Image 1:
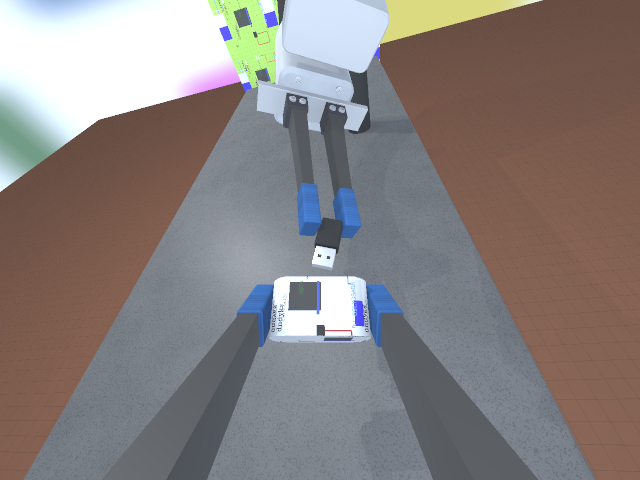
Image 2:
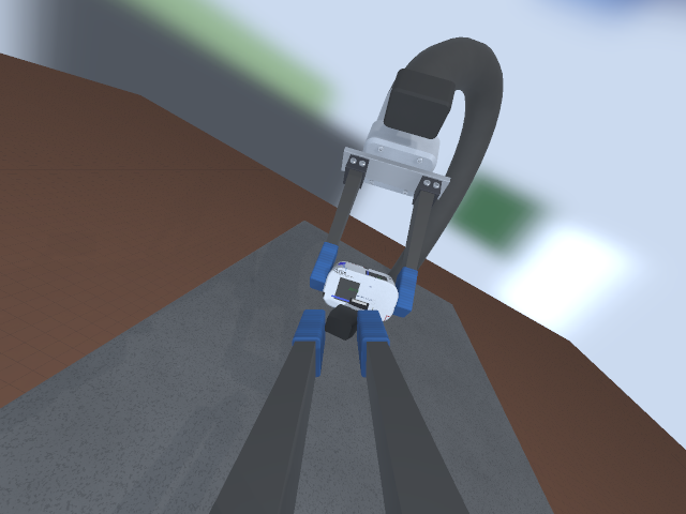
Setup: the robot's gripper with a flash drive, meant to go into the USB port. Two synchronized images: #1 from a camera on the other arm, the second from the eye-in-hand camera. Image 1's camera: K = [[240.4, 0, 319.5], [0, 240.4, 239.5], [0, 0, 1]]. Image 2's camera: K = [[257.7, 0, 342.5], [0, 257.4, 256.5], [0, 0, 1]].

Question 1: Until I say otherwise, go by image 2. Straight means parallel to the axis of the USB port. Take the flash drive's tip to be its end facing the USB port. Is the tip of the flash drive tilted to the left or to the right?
The tip is tilted to the right.
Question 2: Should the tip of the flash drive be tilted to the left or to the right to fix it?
The tip should be tilted to the left.
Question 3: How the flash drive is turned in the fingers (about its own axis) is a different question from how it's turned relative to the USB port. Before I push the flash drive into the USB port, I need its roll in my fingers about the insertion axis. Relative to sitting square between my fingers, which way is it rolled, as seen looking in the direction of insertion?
Clockwise
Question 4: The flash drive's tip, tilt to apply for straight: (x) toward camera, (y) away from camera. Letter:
x
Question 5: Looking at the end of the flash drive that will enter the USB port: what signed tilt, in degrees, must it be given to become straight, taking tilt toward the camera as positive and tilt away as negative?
2.1°
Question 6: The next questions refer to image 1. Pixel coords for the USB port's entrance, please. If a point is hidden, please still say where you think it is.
(318, 287)
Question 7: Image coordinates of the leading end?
(321, 267)
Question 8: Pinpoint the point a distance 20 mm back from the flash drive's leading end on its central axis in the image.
(328, 237)
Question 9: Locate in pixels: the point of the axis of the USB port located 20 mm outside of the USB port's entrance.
(318, 254)
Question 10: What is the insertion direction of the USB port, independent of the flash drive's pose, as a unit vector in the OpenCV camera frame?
[0.00, 0.88, -0.48]
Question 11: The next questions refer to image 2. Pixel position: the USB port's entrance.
(358, 304)
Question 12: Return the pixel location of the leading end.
(354, 310)
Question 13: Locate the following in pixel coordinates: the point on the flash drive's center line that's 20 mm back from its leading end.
(344, 320)
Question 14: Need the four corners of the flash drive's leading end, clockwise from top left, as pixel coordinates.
(346, 302), (365, 310), (362, 317), (344, 309)
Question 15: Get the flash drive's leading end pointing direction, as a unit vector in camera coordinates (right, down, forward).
[0.30, -0.07, 0.95]
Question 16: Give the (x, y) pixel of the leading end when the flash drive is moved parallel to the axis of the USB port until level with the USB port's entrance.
(355, 303)
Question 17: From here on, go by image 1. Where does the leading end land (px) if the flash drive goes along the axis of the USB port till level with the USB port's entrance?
(322, 288)
